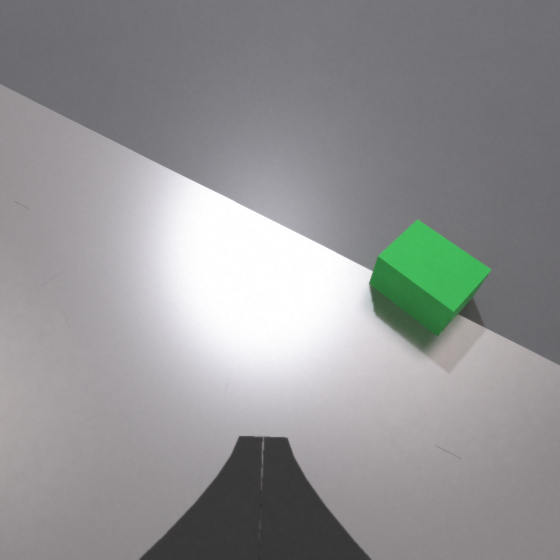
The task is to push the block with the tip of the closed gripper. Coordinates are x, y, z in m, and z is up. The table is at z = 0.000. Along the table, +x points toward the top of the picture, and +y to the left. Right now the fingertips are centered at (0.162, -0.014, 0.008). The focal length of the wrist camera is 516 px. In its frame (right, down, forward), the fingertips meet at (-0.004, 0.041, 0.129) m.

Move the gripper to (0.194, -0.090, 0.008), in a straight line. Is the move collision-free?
Yes
